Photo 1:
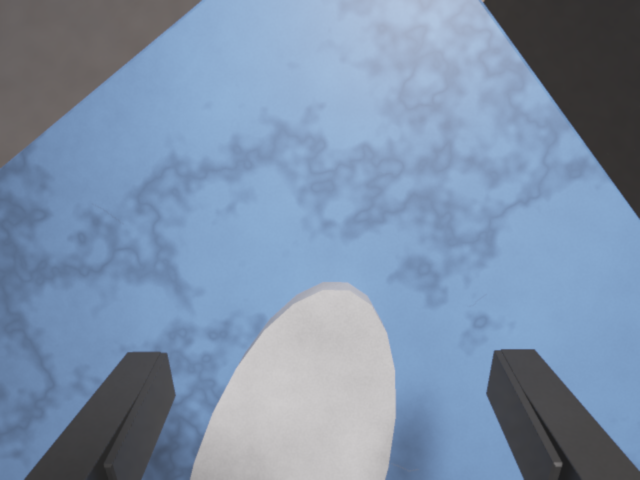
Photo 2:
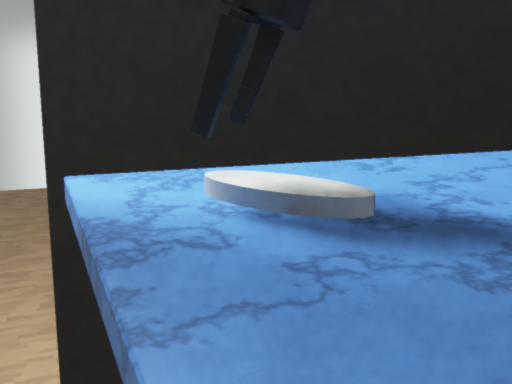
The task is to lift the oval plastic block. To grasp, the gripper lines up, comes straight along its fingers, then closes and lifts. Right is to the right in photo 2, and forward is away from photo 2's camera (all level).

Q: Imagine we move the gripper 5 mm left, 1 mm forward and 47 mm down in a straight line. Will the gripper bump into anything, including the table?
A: No.
